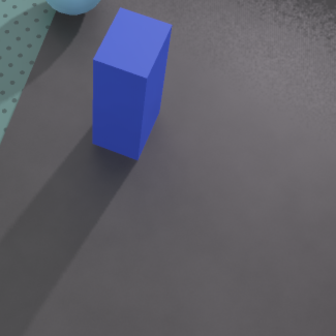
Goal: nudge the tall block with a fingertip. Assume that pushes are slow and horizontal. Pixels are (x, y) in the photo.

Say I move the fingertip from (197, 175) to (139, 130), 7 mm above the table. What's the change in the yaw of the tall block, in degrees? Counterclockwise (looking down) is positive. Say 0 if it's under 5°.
0
